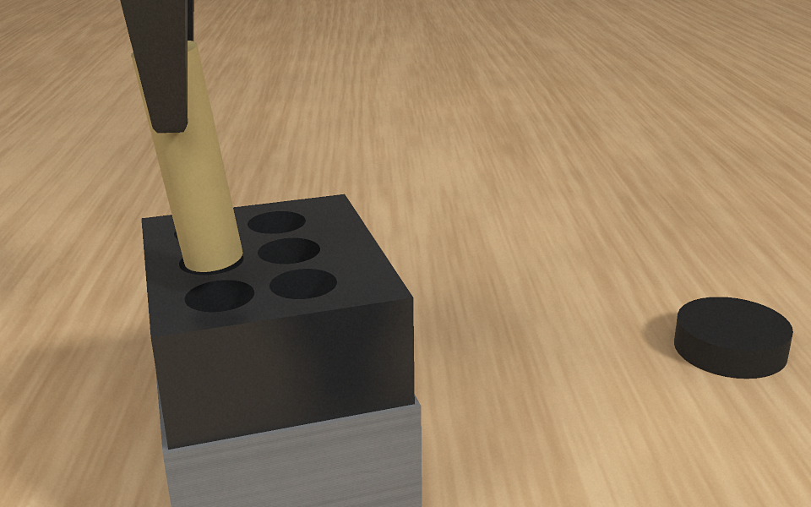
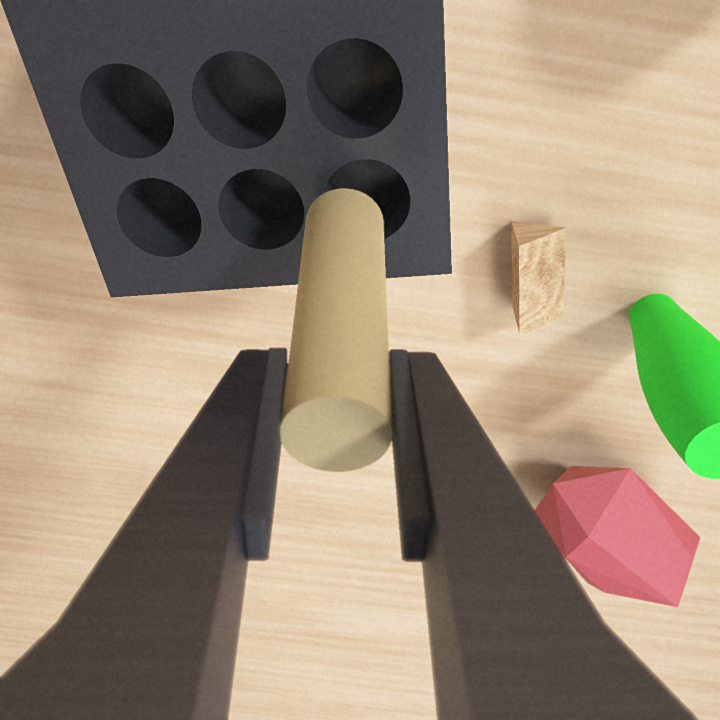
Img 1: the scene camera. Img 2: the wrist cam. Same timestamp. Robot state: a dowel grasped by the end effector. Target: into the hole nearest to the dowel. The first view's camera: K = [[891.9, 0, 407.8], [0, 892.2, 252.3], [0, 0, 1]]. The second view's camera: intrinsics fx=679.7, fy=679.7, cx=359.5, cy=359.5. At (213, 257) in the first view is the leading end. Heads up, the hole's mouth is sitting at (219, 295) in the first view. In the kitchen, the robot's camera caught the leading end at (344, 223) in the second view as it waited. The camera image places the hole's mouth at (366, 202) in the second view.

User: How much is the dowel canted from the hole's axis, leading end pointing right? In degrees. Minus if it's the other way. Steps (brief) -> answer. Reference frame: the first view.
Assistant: Leading end at (213, 257)
20 mm back along its center line: (194, 176)
If it were straight, that would be at (204, 174)
The difference has a component of 9.7 px left
At about 4.73 px/mm, that's 9.7 / 4.73 = 2.1 mm
Its rear end leans asin(2.1 / 20) = 6° that way, so its leading end points right
=> 6
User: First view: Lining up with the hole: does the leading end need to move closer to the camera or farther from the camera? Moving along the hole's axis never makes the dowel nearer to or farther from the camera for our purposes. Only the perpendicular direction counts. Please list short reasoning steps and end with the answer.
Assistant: The first view: leading end at (213, 257), hole at (219, 295)
The second view: leading end at (344, 223), hole at (366, 202)
Let g be the gap along the axis, d the offset away from the first view's camera, and s the offset to the right in the first view
s ≈ -0.4 mm
In the first view it looks 8.8 mm out along the axis: 0.89 g + 0.45 d = 8.8
In the second view it looks -3.4 mm across the axis (right is positive): -0.99 d - 0.15 s = -3.4
Solving: g = 8.1 mm, d = 3.5 mm
=> closer
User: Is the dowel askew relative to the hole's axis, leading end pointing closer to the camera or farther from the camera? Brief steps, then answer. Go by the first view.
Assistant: If it were straight, the dowel would be seen about 66° from end-on
It's seen about 63° from end-on
Its rear end leans 66 - 63 = 3° closer to the camera, so its leading end points farther from the camera
=> farther
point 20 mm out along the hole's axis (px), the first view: (210, 214)
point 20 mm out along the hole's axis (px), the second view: (361, 254)
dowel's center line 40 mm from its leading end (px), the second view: (337, 388)
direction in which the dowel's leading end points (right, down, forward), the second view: [0.00, -0.67, 0.74]
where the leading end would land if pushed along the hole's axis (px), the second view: (347, 204)
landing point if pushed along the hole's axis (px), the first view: (217, 288)
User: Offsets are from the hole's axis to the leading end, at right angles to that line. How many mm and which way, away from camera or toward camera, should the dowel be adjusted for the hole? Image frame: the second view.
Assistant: 1.0 mm toward the camera.
